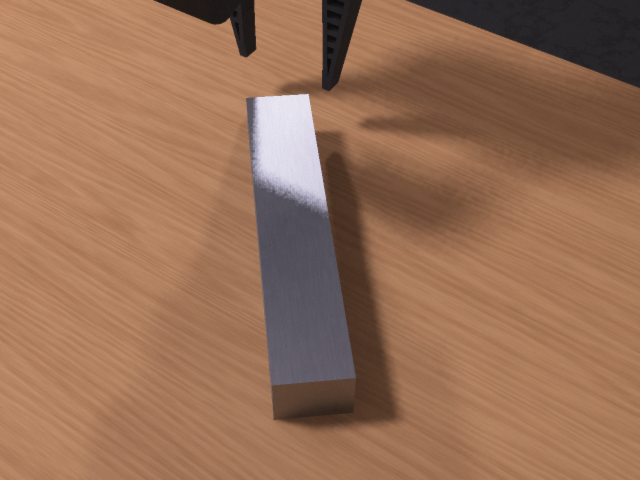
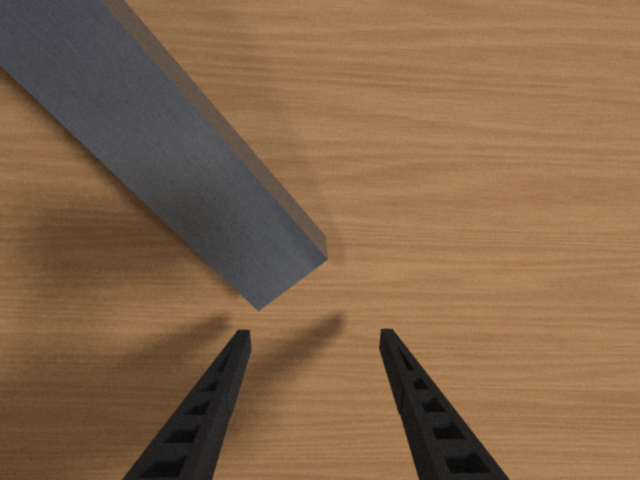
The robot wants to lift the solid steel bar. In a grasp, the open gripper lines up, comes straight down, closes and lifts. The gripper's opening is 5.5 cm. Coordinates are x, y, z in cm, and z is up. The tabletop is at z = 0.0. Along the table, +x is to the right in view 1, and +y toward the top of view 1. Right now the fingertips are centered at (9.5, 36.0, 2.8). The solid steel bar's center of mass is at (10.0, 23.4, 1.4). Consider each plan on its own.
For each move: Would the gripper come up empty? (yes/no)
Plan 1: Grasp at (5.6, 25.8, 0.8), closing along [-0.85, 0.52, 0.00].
yes
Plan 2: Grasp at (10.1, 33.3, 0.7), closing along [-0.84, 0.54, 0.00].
yes
